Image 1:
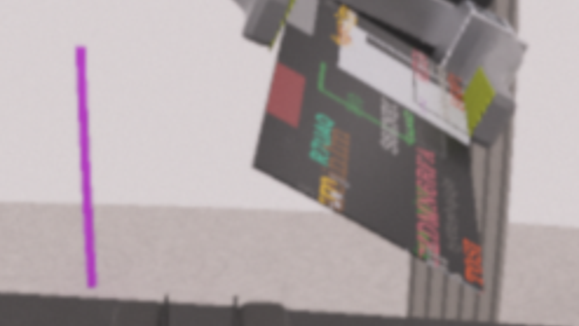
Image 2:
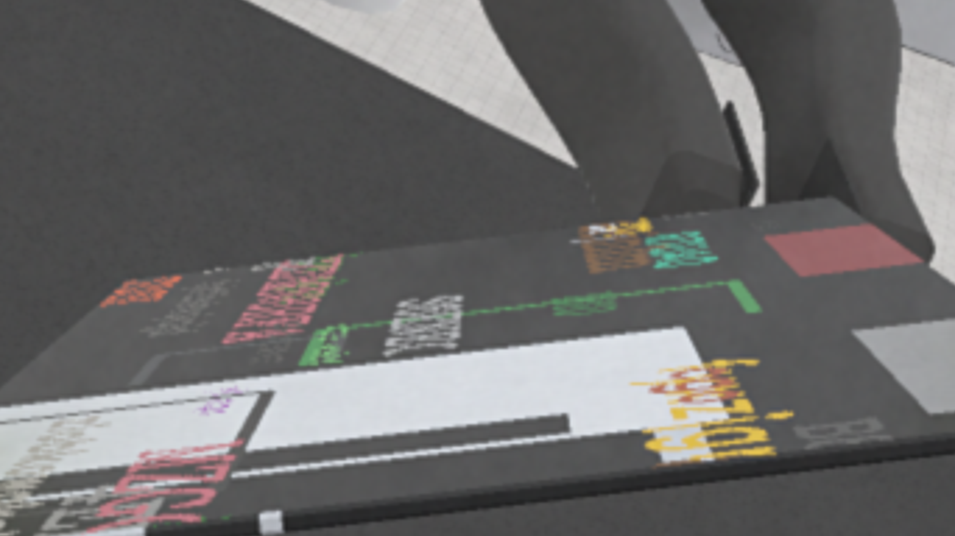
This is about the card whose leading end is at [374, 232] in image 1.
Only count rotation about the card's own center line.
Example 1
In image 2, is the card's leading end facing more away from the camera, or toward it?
away

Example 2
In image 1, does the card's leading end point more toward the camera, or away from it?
toward

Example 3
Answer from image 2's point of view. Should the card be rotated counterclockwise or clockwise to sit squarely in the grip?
clockwise

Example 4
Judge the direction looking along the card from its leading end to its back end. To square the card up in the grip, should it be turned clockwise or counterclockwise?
counterclockwise

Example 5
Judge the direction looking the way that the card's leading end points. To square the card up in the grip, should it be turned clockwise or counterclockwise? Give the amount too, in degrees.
clockwise, 7°

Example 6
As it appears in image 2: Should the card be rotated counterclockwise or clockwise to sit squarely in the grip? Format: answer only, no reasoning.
clockwise
